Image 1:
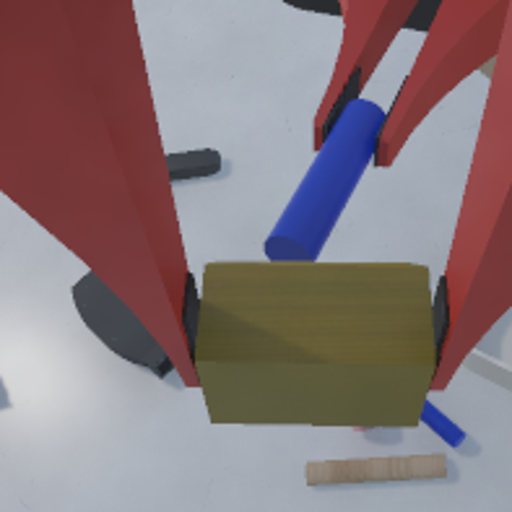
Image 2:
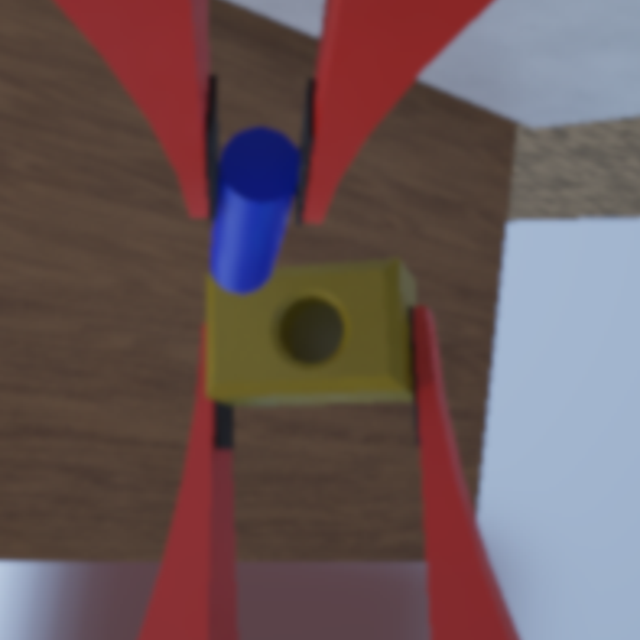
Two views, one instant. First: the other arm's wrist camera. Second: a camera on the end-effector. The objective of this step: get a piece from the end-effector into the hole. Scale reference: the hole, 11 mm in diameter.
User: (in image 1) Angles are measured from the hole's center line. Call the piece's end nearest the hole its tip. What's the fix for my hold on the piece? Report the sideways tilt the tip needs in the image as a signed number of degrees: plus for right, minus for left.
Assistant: 22°

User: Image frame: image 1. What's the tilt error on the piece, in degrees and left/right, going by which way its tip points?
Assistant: 22° left

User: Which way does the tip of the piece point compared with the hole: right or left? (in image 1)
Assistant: Left

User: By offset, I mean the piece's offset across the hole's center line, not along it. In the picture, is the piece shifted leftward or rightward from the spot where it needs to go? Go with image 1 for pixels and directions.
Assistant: It's shifted leftward.

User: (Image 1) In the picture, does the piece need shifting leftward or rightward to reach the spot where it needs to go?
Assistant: It needs shifting rightward.

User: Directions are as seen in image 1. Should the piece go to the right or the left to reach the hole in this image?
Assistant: The right

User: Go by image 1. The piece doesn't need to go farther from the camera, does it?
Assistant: No, it doesn't.

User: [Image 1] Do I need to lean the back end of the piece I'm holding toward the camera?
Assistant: Yes.

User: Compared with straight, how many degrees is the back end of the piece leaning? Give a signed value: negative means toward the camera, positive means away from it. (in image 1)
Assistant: +4°
